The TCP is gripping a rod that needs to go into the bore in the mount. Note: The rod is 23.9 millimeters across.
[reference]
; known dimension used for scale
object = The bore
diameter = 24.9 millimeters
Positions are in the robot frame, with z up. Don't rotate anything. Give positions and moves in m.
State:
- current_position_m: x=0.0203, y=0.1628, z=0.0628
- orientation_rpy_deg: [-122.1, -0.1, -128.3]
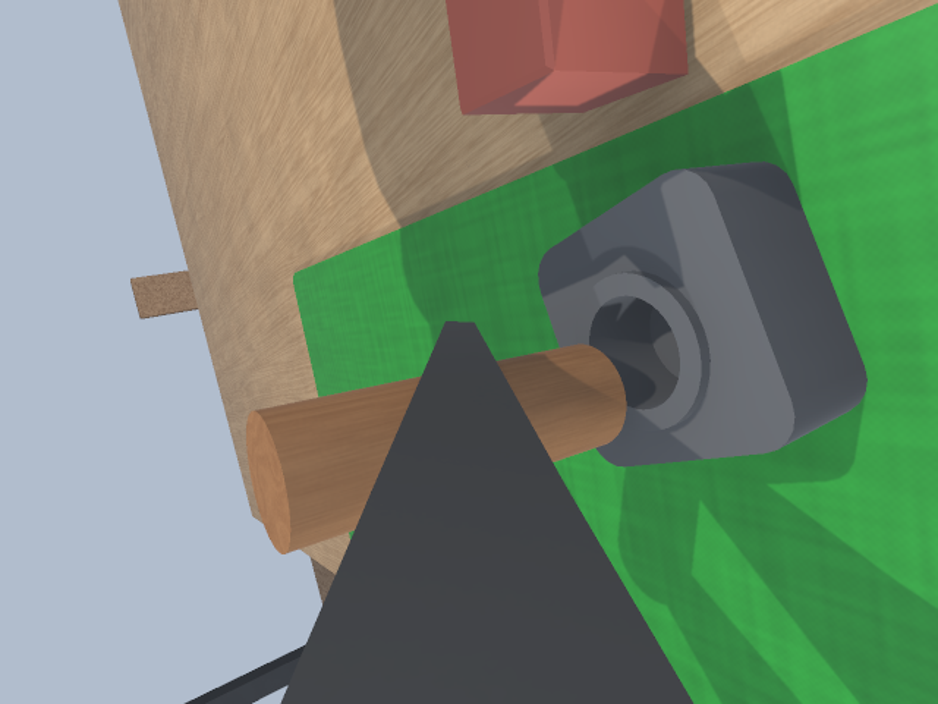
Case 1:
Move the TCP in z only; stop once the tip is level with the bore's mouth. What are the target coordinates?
x=0.0203, y=0.1628, z=0.0600
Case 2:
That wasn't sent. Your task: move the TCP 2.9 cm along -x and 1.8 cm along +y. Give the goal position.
x=-0.0087, y=0.1808, z=0.0628
